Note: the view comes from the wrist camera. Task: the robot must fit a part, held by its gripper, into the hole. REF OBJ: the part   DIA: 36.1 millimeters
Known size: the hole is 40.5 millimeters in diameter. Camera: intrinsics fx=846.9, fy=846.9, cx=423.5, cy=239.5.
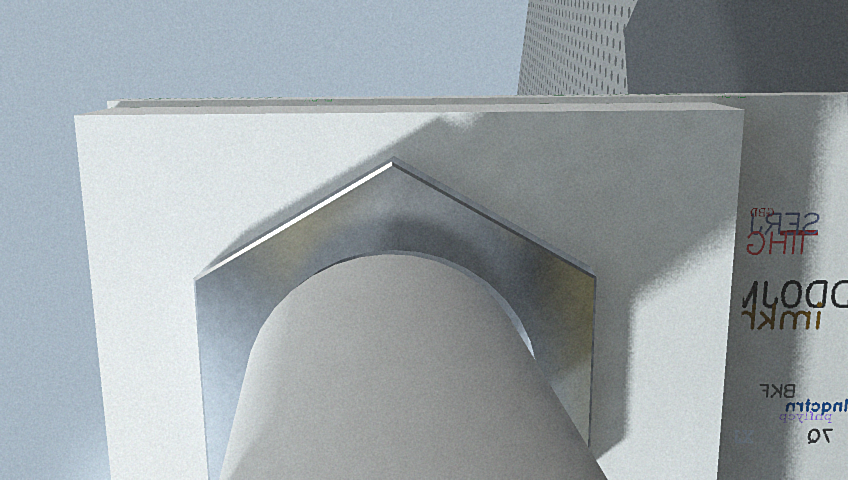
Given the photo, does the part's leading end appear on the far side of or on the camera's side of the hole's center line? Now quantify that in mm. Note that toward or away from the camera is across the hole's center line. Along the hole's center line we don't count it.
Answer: 5 mm to the camera's side

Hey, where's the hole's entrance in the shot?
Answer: (395, 387)

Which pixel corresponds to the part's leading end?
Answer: (388, 390)

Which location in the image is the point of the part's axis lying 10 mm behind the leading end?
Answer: (393, 426)

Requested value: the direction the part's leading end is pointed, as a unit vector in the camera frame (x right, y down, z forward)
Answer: [-0.11, -0.25, 0.96]

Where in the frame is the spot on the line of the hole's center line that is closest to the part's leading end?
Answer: (391, 424)

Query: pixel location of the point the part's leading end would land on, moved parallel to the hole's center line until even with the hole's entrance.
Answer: (393, 356)

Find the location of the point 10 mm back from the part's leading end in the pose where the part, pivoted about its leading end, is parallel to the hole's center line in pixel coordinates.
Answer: (383, 425)
